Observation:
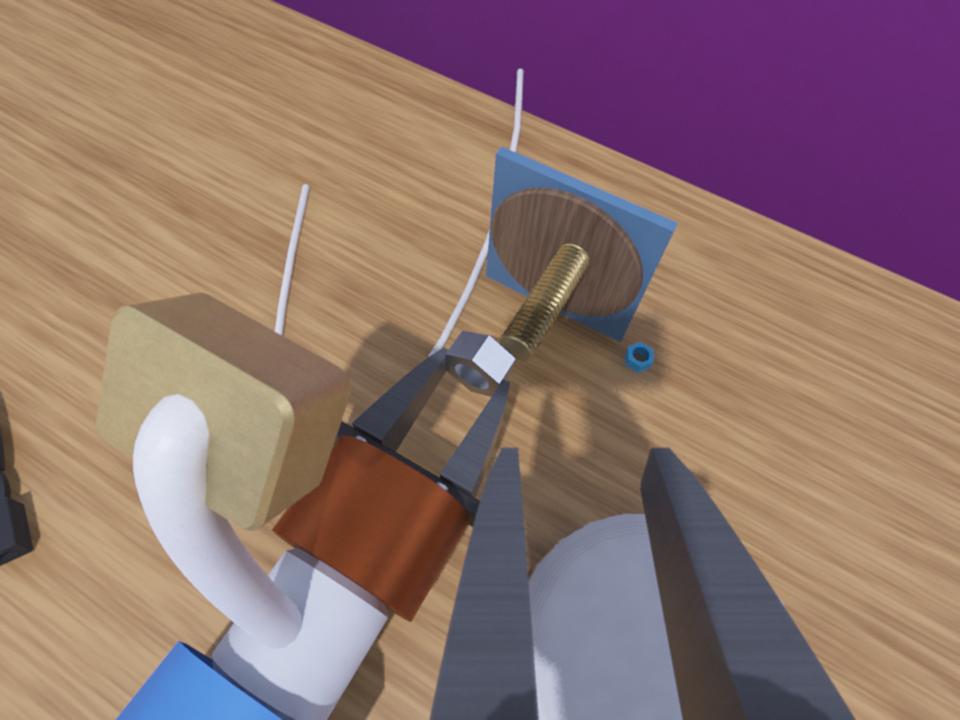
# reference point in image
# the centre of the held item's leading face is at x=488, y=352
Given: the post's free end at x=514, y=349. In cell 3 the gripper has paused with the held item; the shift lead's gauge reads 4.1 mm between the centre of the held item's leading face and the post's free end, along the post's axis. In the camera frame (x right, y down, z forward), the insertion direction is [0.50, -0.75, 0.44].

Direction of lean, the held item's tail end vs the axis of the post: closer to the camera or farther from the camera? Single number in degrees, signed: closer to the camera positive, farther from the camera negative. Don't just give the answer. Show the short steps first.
If it were straight, the held item would be seen about 63° from end-on
It's seen about 64° from end-on
Its tail end leans 64 - 63 = 1° farther from the camera, so its leading end points closer to the camera
=> -1
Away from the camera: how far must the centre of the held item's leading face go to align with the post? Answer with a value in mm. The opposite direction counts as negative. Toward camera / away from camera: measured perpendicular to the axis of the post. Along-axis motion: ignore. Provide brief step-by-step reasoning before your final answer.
Leading end at x=488, y=352, post at x=514, y=349
Gap along the axis ≈ 4.1 mm
Pushed straight on, it lands at x=492, y=345
Its miss has a component of 8.8 px farther from the camera
Scale that way ≈ 1.12 px/mm
Offset = 8.8 / 1.12 = 7.9 mm
=> -7.9
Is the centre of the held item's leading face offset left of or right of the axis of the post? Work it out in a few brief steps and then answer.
Leading end at x=488, y=352, post at x=514, y=349
Gap along the axis ≈ 4.1 mm
Pushed straight on, it lands at x=492, y=345
Its miss has a component of 20.8 px left
Scale that way ≈ 2.35 px/mm
Offset = 20.8 / 2.35 = 8.9 mm
=> Left
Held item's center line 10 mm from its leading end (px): x=476, y=370
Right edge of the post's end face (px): x=529, y=358
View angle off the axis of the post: 61°
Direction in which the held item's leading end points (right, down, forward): [0.51, -0.75, 0.42]
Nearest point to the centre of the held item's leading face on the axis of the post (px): x=510, y=356
